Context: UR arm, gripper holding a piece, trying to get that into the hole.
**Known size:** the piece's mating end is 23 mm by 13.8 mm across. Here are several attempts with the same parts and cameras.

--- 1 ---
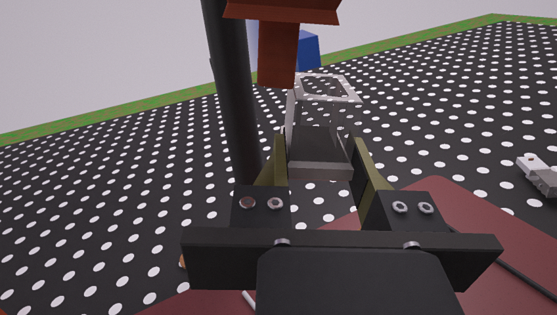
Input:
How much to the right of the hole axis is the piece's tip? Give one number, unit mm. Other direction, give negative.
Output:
-19
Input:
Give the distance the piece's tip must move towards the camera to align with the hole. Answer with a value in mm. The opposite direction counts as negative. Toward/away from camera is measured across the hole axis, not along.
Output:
+1
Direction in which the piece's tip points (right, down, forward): [-0.07, 0.85, 0.52]

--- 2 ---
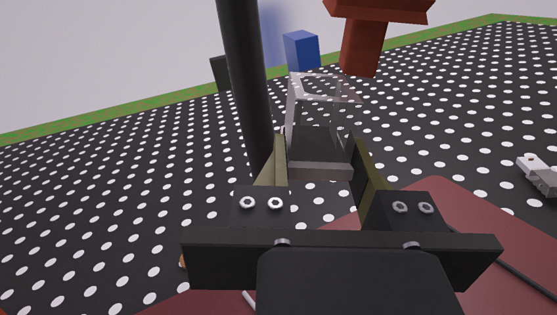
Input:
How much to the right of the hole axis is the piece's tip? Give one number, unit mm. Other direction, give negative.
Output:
+12
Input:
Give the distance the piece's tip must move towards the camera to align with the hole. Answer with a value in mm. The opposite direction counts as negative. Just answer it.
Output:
+27
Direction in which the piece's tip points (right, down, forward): [-0.07, 0.83, 0.55]

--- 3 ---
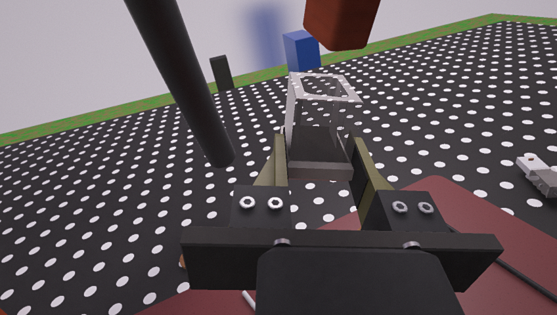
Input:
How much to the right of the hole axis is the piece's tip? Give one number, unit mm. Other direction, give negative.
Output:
+1
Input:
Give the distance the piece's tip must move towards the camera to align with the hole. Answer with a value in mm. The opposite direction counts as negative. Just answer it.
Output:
-6
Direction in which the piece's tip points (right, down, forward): [-0.08, 0.66, 0.75]

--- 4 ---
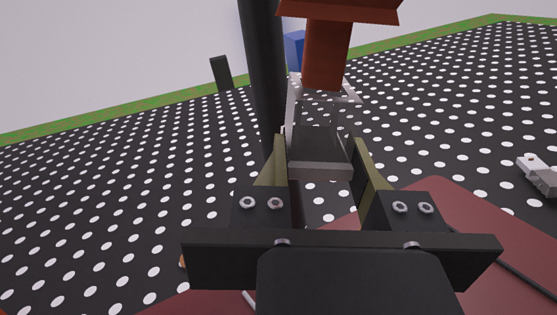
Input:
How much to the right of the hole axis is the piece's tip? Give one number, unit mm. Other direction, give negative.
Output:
-1
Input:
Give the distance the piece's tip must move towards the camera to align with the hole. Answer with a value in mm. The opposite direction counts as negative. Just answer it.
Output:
-3
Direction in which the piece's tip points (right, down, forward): [-0.07, 0.85, 0.53]
